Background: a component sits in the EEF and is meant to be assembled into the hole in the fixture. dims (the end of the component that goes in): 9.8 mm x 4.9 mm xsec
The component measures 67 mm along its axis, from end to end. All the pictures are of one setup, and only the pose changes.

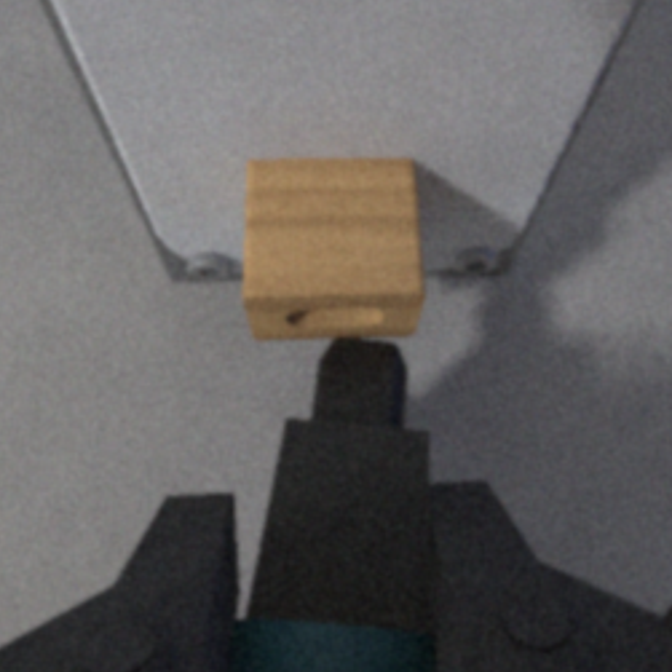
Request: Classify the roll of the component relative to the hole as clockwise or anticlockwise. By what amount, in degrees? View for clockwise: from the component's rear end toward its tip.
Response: 0 degrees

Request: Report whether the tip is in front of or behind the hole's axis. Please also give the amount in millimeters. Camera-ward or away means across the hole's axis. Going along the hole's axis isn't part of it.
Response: 6.8 mm behind

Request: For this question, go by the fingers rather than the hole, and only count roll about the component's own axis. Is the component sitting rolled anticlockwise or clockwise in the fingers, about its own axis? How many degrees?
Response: 0 degrees

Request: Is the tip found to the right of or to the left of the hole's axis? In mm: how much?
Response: 3.1 mm right

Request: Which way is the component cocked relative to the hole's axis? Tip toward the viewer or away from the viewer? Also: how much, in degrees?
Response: 2 degrees away

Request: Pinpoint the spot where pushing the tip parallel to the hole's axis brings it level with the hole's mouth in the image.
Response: (365, 339)

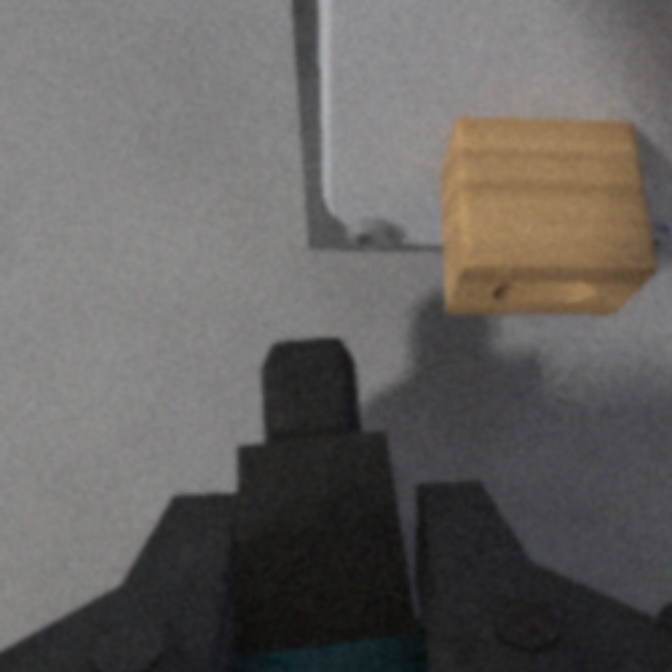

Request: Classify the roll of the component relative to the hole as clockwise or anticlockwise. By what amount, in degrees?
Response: 0 degrees

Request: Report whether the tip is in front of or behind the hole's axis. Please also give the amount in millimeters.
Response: 8.8 mm behind

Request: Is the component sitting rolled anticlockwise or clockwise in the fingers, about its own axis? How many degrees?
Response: 0 degrees

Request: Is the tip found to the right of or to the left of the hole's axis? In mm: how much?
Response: 23.6 mm left

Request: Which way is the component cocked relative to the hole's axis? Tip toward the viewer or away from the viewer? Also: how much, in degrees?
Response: 7 degrees toward

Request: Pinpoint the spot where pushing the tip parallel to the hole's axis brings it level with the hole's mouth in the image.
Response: (306, 329)

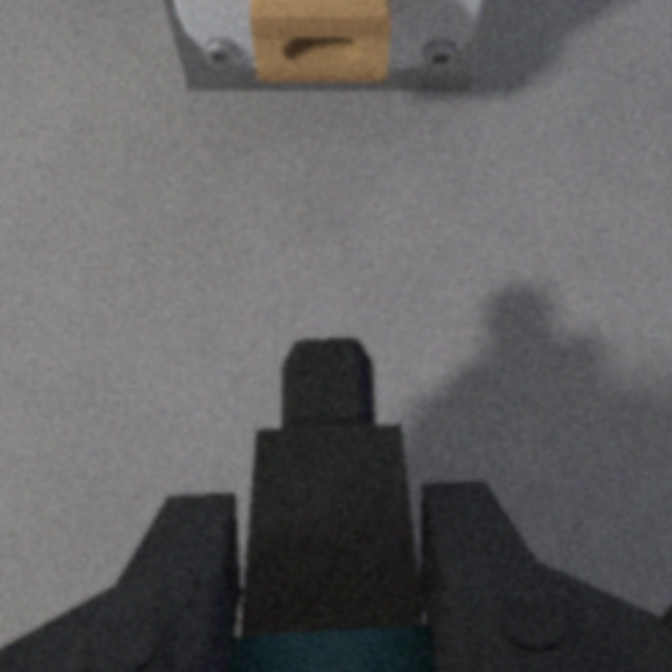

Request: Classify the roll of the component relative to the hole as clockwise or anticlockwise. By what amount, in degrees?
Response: 0 degrees

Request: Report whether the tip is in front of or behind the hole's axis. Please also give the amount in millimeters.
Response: 0.0 mm

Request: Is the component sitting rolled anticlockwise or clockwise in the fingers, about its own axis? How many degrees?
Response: 0 degrees

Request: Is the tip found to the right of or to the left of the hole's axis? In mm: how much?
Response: 0.0 mm

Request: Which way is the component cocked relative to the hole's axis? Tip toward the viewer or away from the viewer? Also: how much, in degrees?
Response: 0 degrees

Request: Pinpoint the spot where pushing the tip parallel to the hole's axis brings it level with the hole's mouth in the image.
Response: (321, 51)

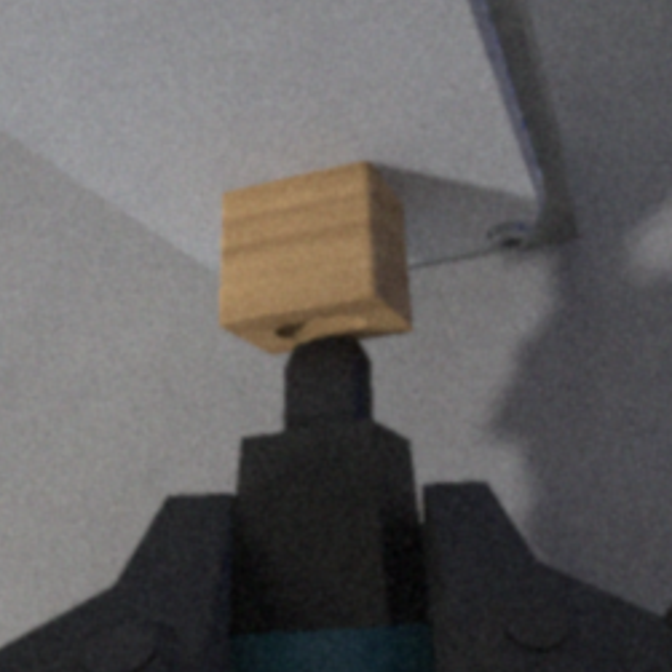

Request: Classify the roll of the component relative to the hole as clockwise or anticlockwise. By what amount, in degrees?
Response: 2 degrees anticlockwise

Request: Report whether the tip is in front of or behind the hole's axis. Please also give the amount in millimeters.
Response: 2.6 mm behind

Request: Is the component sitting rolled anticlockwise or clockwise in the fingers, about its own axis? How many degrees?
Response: 24 degrees anticlockwise

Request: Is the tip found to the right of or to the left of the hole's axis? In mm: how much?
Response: 0.7 mm right

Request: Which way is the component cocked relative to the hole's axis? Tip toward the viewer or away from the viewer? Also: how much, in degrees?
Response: 1 degree away

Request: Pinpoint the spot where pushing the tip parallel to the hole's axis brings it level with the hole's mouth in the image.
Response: (326, 335)

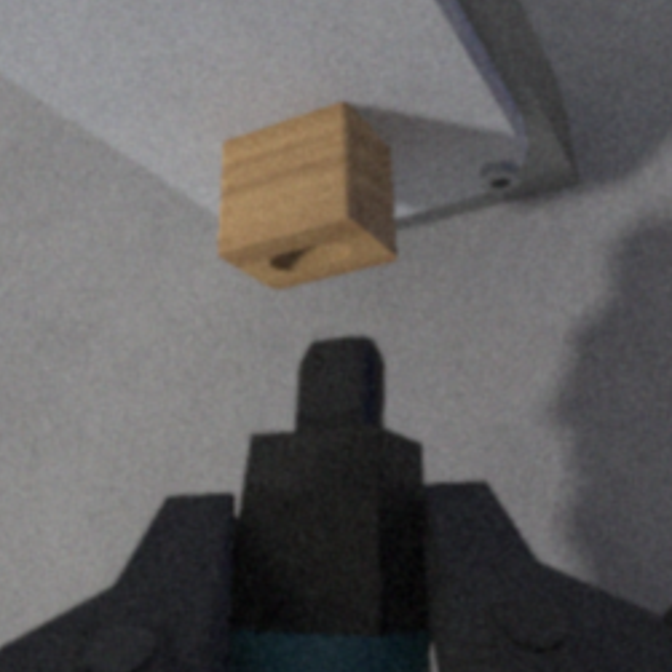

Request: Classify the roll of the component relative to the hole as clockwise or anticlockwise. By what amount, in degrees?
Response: 1 degree clockwise

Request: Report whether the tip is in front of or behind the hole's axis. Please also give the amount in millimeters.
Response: 2.2 mm in front

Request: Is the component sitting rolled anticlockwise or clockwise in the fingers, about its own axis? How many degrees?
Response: 29 degrees anticlockwise

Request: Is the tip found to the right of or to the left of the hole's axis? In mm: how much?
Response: 3.4 mm right

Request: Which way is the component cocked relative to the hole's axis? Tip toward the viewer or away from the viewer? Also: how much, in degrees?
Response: 2 degrees toward

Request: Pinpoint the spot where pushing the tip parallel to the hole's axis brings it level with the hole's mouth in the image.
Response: (339, 248)

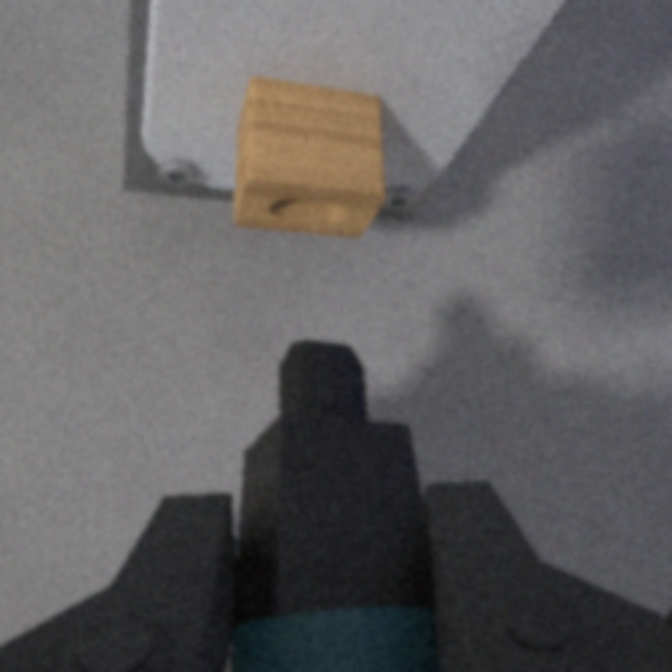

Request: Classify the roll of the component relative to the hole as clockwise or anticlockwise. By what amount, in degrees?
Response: 10 degrees clockwise

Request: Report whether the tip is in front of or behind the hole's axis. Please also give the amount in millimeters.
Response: 5.0 mm in front

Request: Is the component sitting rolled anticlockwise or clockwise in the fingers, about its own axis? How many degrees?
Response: 24 degrees clockwise

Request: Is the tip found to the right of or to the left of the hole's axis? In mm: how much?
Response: 1.3 mm right

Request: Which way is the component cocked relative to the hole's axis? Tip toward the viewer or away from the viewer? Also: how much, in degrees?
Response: 7 degrees away

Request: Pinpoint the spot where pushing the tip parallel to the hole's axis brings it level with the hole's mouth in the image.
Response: (319, 191)

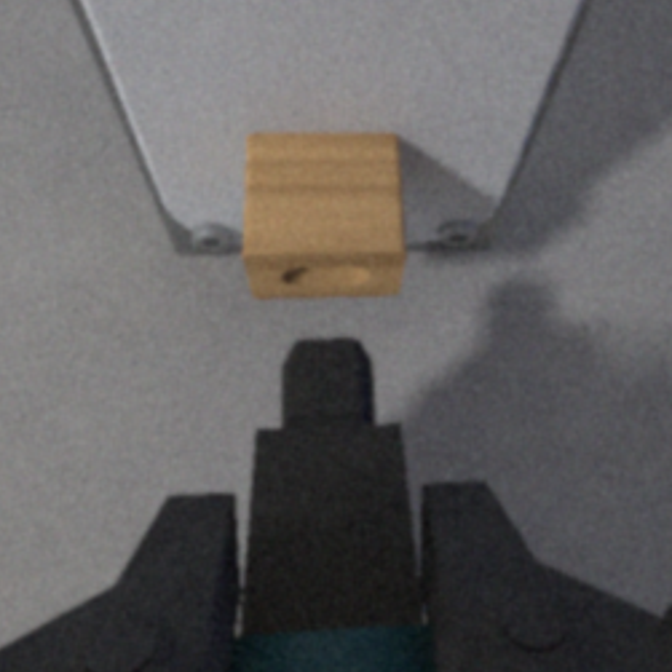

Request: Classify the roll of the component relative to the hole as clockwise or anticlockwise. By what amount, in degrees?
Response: 0 degrees

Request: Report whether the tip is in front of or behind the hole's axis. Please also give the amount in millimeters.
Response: 0.0 mm

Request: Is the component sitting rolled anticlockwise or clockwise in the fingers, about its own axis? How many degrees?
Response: 0 degrees

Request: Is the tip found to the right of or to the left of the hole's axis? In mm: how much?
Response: 0.0 mm

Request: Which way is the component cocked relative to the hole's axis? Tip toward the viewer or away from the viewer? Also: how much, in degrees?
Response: 0 degrees

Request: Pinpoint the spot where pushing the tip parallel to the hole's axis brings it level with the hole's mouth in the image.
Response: (326, 276)

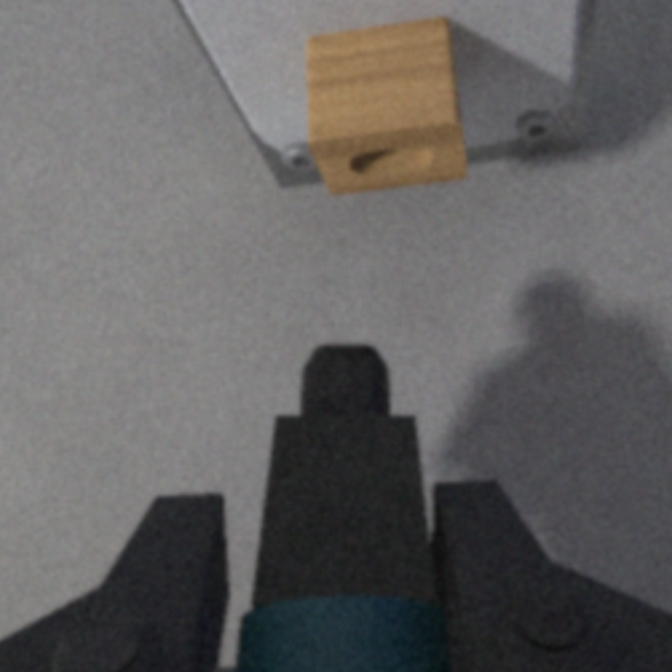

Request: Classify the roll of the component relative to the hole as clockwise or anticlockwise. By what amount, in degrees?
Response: 13 degrees clockwise

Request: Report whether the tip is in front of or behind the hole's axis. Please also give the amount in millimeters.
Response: 6.3 mm behind

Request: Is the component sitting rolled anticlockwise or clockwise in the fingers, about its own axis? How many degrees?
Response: 0 degrees

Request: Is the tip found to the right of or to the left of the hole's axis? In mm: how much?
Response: 6.2 mm left

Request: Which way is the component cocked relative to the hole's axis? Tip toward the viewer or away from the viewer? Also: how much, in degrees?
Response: 11 degrees away

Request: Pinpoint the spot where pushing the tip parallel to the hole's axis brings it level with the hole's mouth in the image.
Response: (341, 190)
